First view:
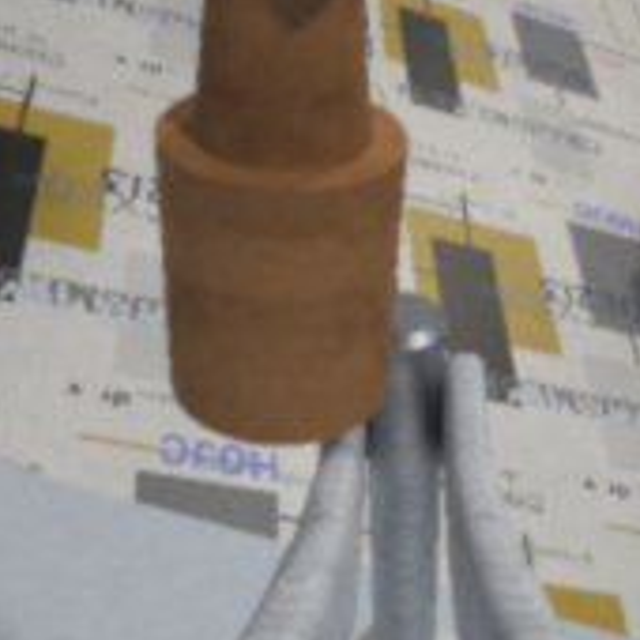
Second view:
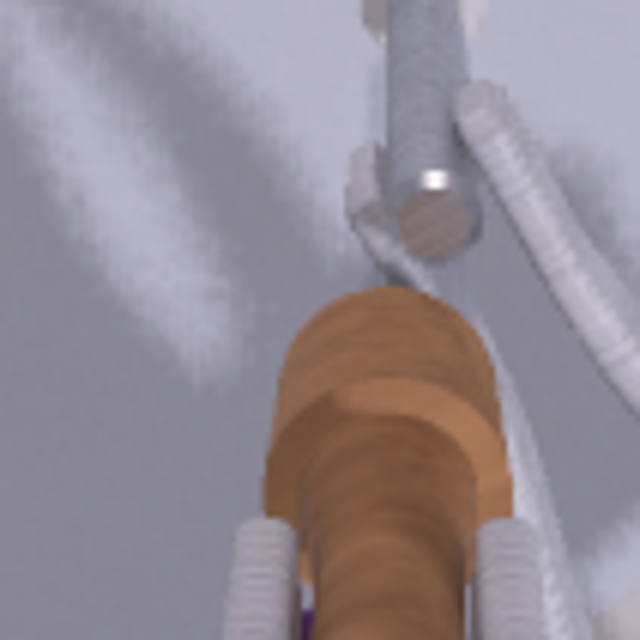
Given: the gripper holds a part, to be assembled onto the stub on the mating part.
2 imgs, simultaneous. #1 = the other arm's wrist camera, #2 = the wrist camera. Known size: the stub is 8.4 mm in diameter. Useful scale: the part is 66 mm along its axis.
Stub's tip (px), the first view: [404, 312]
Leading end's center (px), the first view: [280, 379]
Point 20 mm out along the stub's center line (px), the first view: [404, 130]
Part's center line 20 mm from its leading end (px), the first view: [282, 174]
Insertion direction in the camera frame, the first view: [0.00, 0.69, 0.72]
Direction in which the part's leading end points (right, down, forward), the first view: [-0.08, 0.78, 0.63]
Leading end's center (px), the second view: [387, 392]
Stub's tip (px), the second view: [435, 223]
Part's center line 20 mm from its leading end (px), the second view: [388, 480]
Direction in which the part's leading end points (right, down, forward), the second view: [0.00, -0.44, 0.90]
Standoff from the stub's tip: 2 mm
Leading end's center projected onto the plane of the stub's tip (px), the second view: [387, 384]
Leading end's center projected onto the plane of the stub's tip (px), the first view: [281, 392]

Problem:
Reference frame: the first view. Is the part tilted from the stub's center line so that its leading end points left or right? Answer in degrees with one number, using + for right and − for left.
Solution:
-5

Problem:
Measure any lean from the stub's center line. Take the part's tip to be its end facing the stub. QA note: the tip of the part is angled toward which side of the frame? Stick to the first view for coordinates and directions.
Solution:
Left

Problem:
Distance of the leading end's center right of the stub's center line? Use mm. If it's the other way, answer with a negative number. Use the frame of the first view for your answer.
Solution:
-12

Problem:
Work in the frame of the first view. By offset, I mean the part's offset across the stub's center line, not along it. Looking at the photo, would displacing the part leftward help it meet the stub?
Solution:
No

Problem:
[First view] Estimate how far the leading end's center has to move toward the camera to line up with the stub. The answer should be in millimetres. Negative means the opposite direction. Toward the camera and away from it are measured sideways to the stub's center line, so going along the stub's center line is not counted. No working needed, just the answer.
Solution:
-10

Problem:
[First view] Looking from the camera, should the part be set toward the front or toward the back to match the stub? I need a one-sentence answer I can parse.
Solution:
It should be set toward the back.

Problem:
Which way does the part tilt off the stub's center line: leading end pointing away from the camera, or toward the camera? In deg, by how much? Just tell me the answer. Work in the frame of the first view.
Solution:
7° toward

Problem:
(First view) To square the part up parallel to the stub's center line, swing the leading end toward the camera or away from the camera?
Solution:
Away

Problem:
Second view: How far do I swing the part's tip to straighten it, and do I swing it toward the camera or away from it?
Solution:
9°, toward the camera
